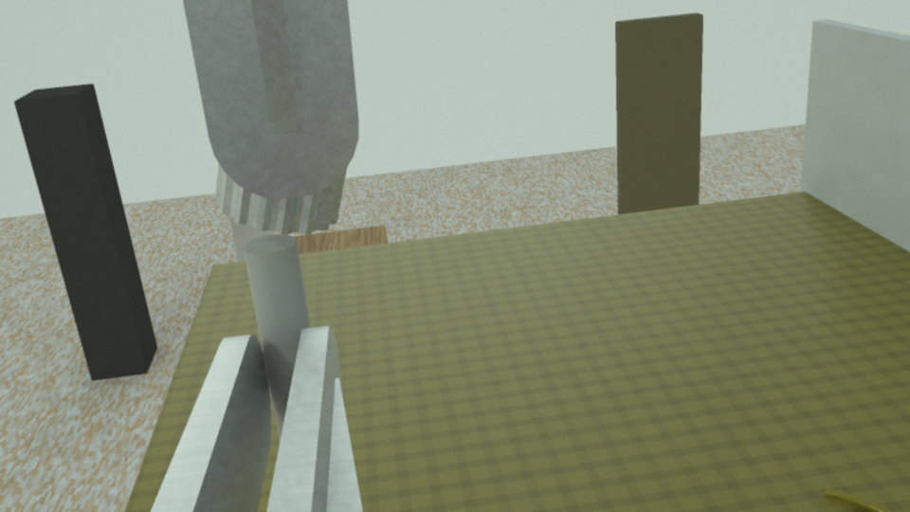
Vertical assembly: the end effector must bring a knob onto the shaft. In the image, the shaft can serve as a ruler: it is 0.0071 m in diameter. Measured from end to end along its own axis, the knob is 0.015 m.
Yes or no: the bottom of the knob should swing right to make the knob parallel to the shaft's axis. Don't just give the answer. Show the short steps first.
Bottom at (277, 208)
10 mm back along its center line: (288, 136)
If it were straight, that would be at (264, 134)
The difference has a component of 22.5 px right
At about 7.99 px/mm, that's 22.5 / 7.99 = 2.8 mm
Its back end leans asin(2.8 / 10) = 16° that way, so its bottom points left
Final answer: yes
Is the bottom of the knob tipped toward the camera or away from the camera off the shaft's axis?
away
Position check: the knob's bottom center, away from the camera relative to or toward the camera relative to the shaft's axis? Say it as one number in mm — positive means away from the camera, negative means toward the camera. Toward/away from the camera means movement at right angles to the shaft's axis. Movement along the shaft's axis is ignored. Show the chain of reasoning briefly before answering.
Bottom at (277, 208), shaft at (270, 243)
Gap along the axis ≈ 5.2 mm
Pushed straight on, it lands at (283, 245)
Its miss has a component of 3.4 px toward the camera
Scale that way ≈ 2.48 px/mm
Offset = 3.4 / 2.48 = 1.4 mm
Final answer: -1.4
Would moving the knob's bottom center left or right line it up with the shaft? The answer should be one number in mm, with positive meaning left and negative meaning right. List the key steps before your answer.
Bottom at (277, 208), shaft at (270, 243)
Gap along the axis ≈ 5.2 mm
Pushed straight on, it lands at (283, 245)
Its miss has a component of 13.3 px right
Scale that way ≈ 7.58 px/mm
Offset = 13.3 / 7.58 = 1.8 mm
Final answer: 1.8
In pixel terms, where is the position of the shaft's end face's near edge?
(271, 252)
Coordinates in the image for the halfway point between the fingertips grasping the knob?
(289, 172)
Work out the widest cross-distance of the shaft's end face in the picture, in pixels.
54 px
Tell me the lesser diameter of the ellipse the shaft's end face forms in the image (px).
17 px
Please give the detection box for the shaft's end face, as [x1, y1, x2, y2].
[243, 234, 296, 253]
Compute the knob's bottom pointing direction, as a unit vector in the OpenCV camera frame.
[-0.22, 0.89, 0.40]
